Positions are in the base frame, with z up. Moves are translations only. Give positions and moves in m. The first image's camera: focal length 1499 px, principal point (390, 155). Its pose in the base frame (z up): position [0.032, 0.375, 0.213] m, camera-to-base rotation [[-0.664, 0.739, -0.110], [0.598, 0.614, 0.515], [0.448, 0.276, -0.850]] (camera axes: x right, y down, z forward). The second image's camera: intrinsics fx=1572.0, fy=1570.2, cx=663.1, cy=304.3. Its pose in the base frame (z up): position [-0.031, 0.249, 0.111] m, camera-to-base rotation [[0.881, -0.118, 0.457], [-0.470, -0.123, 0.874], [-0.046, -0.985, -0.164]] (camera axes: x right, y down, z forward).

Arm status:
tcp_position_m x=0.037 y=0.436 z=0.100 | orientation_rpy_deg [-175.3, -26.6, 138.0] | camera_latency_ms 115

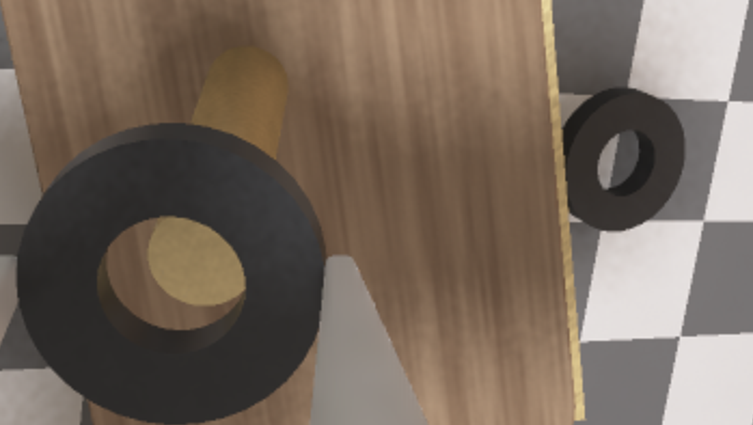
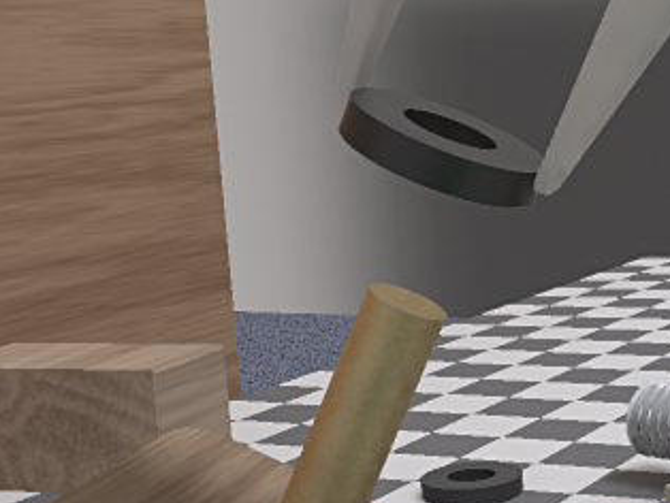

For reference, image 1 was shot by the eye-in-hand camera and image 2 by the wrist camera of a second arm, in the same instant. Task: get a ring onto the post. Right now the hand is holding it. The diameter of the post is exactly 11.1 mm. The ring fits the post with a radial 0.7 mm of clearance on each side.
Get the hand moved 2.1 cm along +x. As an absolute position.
x=0.058 y=0.436 z=0.100
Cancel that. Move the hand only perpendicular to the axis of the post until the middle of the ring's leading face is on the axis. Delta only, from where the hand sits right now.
x=0.006 y=0.006 z=-0.001
